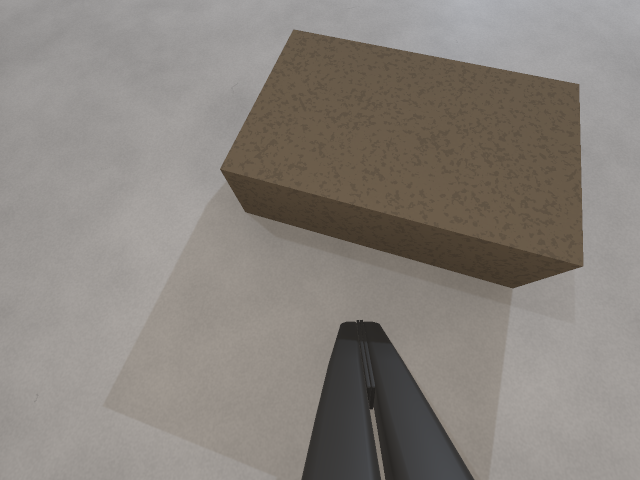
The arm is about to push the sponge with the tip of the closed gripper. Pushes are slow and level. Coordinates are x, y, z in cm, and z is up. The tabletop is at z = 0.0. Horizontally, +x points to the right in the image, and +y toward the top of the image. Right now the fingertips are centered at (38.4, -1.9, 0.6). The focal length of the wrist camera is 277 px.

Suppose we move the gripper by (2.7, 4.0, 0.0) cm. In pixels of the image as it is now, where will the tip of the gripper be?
(430, 206)

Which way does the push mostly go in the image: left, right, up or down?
up

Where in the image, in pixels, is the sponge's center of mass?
(398, 153)

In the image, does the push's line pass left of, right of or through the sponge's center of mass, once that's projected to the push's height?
Right of it

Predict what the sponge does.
It slides, and turns counterclockwise by about 15° (seen from above).
